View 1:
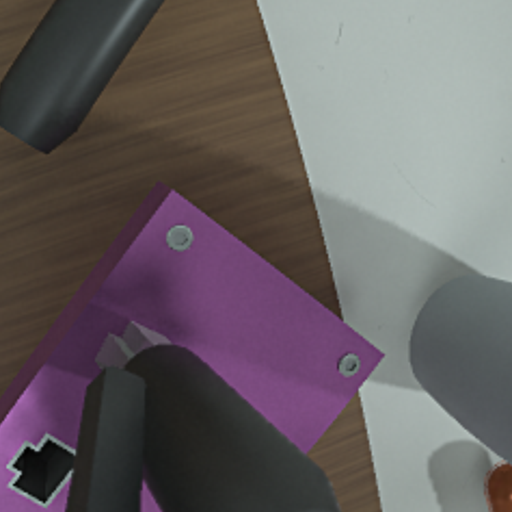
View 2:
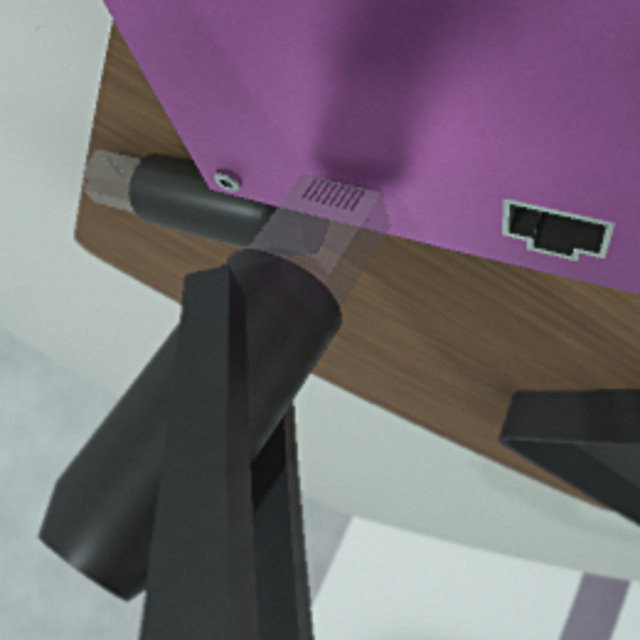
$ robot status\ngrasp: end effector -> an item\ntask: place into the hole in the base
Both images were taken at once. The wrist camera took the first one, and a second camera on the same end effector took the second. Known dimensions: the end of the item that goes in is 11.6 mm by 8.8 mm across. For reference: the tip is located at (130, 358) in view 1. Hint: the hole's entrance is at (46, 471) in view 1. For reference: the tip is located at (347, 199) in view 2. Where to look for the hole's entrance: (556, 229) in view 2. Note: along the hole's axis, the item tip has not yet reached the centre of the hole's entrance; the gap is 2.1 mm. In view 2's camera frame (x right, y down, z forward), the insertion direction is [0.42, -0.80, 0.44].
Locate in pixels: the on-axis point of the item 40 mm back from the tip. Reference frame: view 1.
(229, 483)
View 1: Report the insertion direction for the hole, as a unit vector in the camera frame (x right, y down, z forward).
[-0.16, -0.21, 0.96]
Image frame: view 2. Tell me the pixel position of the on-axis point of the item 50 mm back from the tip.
(109, 534)
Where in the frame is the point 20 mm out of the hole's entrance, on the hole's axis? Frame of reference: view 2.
(511, 385)
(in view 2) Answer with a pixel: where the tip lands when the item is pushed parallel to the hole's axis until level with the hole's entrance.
(352, 186)
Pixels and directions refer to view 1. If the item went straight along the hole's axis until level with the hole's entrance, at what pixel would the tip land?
(129, 354)
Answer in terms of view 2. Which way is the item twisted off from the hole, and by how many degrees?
Counterclockwise, 7°
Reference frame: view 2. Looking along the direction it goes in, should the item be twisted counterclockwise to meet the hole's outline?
No.
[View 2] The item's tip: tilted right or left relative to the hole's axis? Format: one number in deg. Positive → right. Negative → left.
8
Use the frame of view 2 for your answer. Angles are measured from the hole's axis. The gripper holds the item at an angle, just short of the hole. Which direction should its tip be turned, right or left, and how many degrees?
Left, 8 degrees
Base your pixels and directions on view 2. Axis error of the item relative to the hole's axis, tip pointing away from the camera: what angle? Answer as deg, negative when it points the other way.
7
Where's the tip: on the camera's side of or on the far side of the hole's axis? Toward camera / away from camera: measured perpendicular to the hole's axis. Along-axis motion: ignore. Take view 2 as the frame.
Far side
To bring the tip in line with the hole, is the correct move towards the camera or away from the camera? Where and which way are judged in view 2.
Towards
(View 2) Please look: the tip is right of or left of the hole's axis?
Left
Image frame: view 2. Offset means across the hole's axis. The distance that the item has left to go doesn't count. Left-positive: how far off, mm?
25.9 mm
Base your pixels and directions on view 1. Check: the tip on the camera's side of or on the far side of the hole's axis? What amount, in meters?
Camera's side, 0.0219 m
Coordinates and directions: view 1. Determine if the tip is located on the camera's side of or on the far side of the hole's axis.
Camera's side
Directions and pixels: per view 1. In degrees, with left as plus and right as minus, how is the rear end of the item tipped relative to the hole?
-10°
